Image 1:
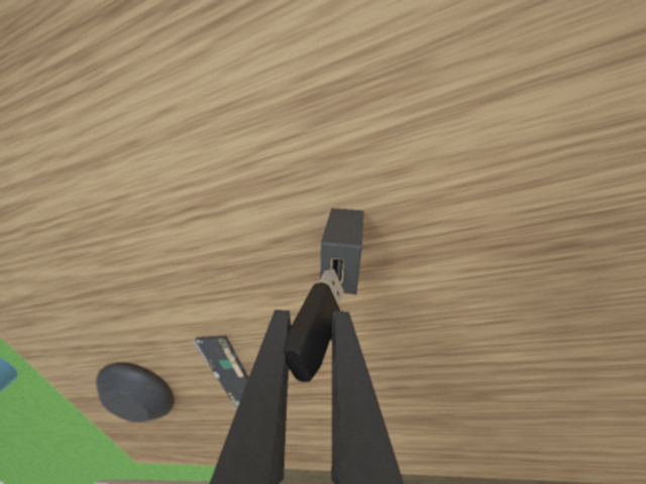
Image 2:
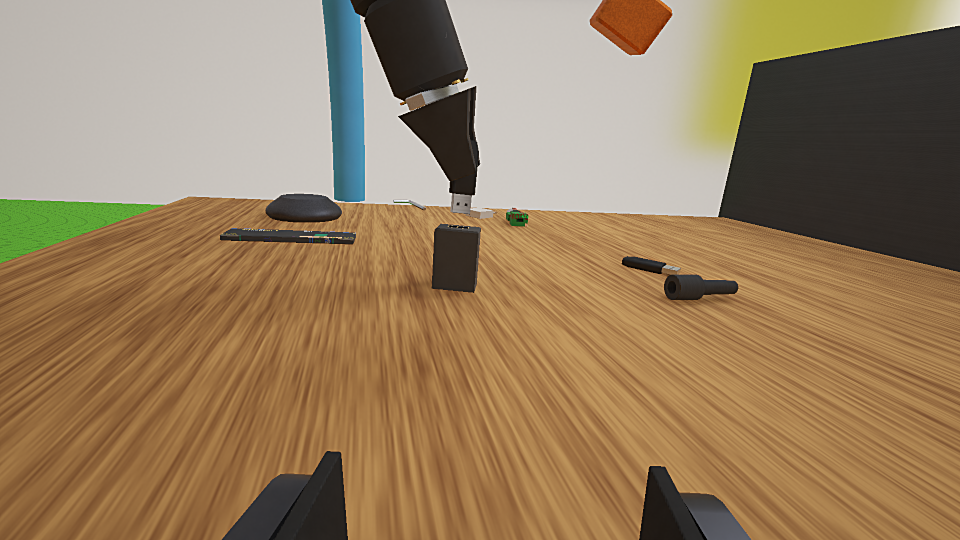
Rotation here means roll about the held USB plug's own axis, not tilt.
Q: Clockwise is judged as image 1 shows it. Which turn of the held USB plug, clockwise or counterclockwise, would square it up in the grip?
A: Clockwise

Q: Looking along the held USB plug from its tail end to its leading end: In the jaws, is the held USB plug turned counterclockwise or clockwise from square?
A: Counterclockwise

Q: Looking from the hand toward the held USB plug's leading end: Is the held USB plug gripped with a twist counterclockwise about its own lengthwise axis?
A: Yes
